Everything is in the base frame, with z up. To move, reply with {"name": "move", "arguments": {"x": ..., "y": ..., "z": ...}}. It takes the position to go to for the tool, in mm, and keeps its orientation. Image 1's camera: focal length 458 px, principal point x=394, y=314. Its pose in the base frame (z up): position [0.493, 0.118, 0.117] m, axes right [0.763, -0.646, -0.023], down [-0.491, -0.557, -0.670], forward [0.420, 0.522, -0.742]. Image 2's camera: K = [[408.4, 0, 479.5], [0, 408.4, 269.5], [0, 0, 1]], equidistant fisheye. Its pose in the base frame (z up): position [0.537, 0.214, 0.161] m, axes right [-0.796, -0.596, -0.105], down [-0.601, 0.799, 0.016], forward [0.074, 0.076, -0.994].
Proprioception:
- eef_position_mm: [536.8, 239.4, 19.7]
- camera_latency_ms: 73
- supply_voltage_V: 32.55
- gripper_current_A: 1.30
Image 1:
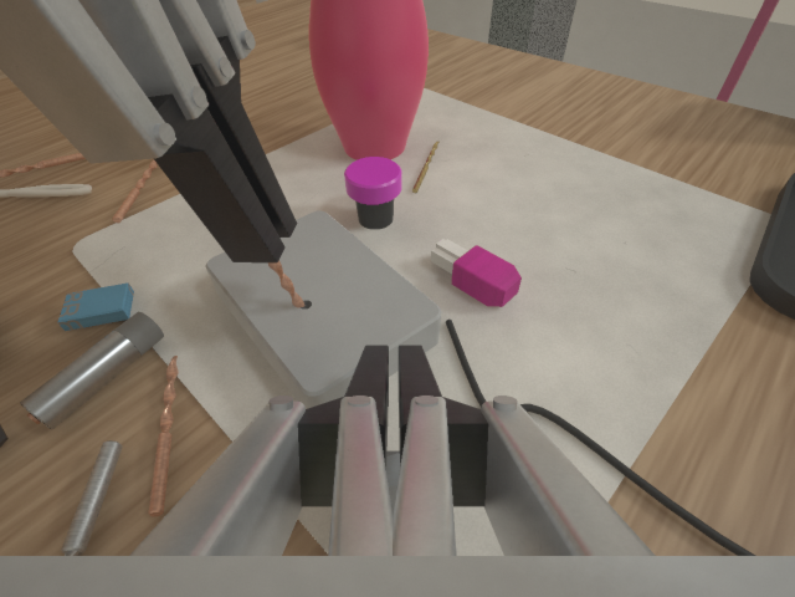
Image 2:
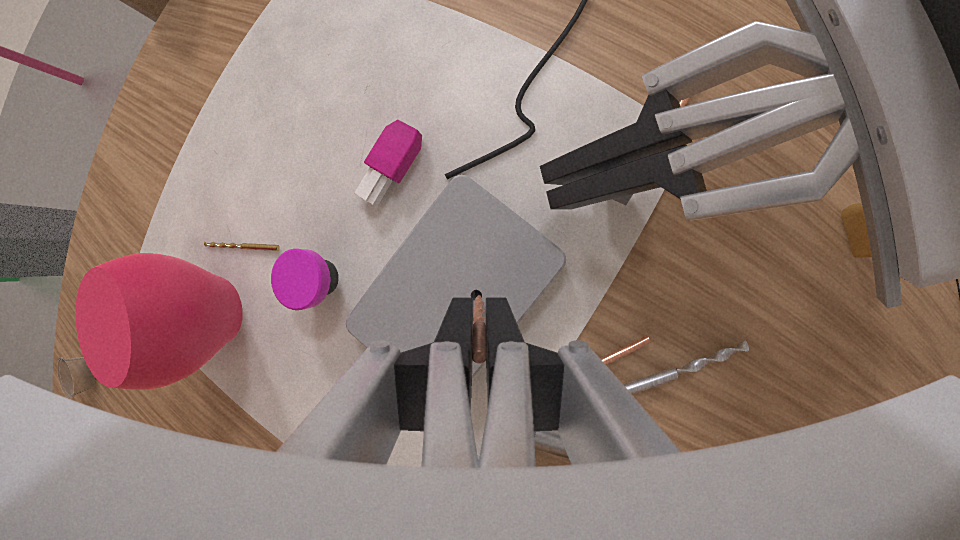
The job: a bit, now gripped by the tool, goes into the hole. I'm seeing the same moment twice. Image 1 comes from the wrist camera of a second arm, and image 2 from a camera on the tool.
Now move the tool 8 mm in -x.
{"name": "move", "arguments": {"x": 528.8, "y": 239.4, "z": 19.7}}
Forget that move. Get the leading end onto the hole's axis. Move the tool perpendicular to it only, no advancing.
{"name": "move", "arguments": {"x": 539.1, "y": 238.8, "z": 19.7}}
